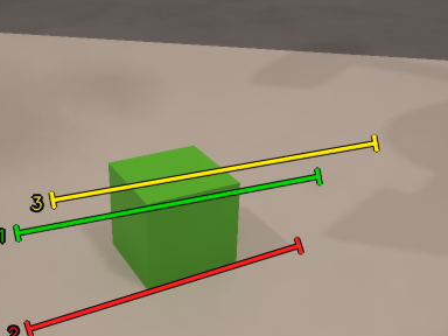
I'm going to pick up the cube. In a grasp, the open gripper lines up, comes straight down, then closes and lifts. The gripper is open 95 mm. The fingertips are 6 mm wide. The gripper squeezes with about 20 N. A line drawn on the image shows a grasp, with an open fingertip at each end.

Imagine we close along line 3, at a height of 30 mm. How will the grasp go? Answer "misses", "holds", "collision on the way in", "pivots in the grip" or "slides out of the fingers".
misses
